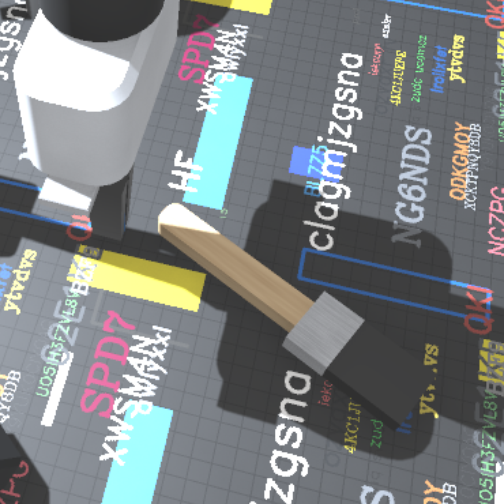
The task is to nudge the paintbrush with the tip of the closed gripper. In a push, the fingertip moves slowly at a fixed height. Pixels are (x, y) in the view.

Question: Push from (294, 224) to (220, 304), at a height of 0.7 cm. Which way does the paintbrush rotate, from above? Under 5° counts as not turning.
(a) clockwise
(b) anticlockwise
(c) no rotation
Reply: b
